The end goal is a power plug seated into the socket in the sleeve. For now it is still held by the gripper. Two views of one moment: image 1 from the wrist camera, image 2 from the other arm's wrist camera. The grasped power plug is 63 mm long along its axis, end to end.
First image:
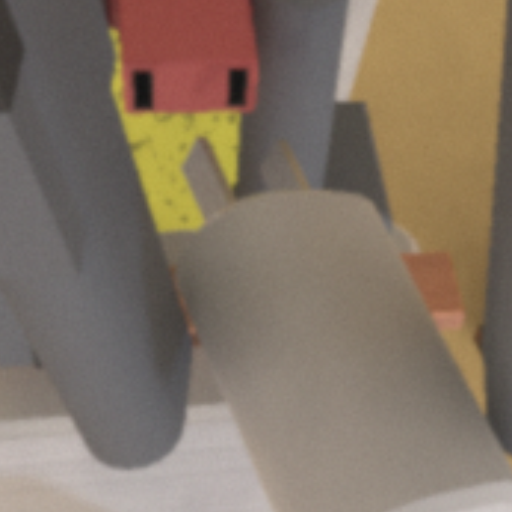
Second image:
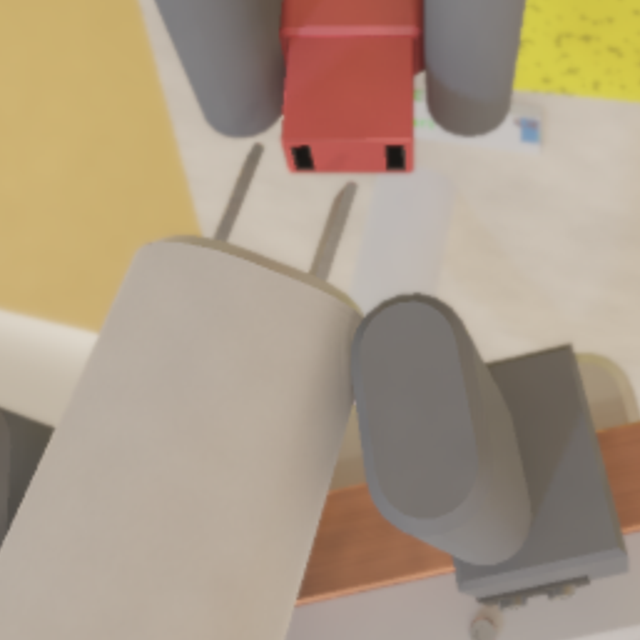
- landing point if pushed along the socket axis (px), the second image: (304, 134)

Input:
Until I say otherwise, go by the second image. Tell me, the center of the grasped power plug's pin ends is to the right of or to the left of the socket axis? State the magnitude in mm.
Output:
left, 6.2 mm

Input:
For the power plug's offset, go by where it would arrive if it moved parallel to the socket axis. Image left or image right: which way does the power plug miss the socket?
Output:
Image left
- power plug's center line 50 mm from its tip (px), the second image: (140, 604)
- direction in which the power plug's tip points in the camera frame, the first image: [-0.42, -0.82, 0.40]
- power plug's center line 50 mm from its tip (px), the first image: (378, 458)

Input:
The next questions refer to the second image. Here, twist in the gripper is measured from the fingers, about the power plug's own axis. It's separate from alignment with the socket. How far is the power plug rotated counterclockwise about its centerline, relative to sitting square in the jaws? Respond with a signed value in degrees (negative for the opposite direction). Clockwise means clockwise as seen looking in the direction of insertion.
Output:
-33
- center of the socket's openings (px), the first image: (190, 89)

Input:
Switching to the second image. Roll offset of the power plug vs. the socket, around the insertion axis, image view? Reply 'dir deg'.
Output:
cw 22

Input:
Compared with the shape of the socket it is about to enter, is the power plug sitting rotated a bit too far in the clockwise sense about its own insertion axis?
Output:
Yes
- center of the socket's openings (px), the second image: (349, 158)

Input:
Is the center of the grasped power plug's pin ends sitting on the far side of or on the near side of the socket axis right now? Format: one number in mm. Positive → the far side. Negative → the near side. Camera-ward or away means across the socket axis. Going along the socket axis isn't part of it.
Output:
-6.2

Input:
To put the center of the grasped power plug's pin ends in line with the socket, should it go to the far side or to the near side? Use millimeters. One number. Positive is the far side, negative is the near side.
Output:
6.2
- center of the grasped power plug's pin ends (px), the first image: (233, 151)
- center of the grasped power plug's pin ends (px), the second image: (301, 170)
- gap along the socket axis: 5.3 mm
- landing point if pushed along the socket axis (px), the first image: (229, 122)
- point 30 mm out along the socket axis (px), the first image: (211, 271)
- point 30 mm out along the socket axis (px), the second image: (339, 382)

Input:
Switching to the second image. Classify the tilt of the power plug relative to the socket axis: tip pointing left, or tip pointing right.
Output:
right

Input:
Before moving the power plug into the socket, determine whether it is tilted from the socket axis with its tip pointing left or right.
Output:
right

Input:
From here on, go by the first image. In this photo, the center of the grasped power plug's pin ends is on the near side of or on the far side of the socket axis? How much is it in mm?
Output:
far side, 7.4 mm

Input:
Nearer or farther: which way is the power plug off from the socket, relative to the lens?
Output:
Farther
